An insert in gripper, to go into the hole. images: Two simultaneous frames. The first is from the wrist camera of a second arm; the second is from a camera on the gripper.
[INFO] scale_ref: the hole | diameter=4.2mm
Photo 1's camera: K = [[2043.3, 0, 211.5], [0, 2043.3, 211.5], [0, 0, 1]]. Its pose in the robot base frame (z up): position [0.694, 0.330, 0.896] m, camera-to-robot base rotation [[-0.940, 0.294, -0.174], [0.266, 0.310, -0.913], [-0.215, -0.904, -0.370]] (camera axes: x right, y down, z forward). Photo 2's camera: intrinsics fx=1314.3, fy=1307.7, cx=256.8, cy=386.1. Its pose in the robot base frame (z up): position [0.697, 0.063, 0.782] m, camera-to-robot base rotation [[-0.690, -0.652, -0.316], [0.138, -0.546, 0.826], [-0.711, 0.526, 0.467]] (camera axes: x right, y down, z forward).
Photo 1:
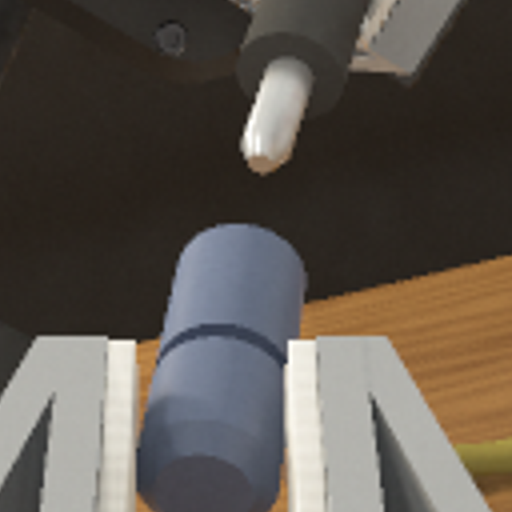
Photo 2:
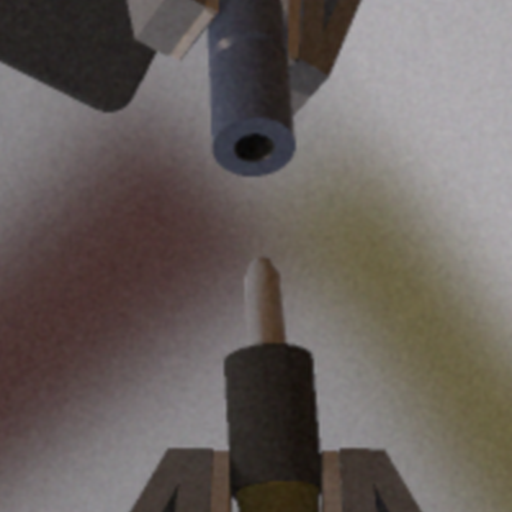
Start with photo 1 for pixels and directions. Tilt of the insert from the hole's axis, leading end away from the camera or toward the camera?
Away
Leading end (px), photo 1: (260, 163)
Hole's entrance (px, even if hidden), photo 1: (241, 278)
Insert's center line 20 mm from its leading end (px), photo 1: (310, 13)
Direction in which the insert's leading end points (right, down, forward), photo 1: [-0.23, 0.66, -0.72]
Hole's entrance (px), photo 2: (254, 148)
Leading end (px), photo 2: (261, 261)
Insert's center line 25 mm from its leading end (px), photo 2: (277, 490)
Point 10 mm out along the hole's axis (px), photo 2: (258, 216)
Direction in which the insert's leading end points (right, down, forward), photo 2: [-0.06, -0.93, 0.36]
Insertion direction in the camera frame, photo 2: [-0.05, -0.83, 0.55]
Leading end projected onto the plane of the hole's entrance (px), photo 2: (253, 147)
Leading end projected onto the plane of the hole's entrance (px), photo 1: (240, 279)
